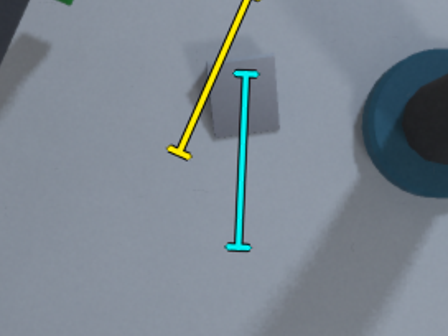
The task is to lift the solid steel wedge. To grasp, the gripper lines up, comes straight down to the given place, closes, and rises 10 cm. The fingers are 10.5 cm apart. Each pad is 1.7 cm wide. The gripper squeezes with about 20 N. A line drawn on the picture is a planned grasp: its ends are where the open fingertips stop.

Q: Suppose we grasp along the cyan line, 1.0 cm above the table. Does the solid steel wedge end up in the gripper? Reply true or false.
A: false
